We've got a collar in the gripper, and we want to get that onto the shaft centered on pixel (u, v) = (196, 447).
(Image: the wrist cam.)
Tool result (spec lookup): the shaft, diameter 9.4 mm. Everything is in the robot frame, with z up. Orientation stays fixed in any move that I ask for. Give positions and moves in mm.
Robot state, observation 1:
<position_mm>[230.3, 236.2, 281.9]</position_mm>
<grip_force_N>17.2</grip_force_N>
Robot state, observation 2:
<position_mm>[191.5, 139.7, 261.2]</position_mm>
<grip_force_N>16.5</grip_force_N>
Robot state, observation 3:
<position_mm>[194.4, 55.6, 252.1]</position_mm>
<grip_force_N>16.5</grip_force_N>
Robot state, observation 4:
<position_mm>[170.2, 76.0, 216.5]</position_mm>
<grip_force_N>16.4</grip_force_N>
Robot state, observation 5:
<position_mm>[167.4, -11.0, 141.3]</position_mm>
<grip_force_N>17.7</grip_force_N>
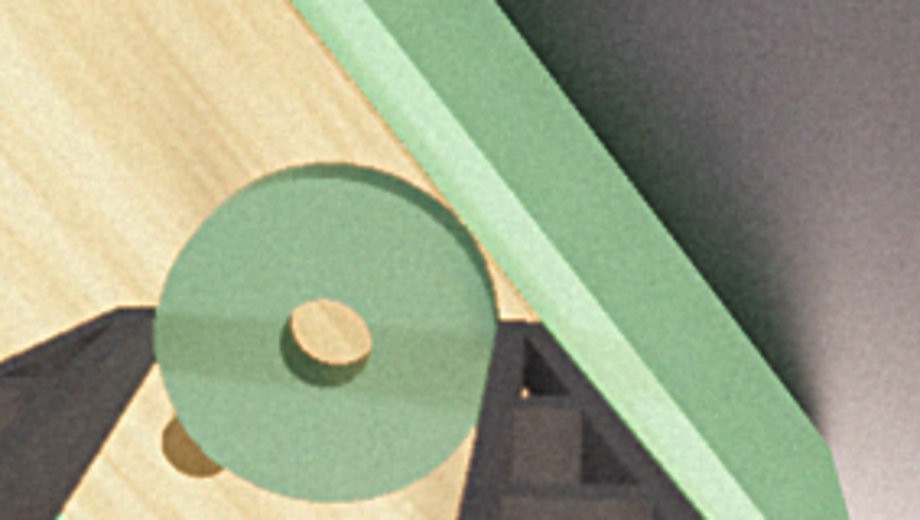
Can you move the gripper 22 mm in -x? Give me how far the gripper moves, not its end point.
[-22.0, 0.0, 0.0]
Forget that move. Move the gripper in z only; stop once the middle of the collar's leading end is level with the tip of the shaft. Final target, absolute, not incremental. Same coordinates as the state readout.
[167.4, -11.0, 126.9]
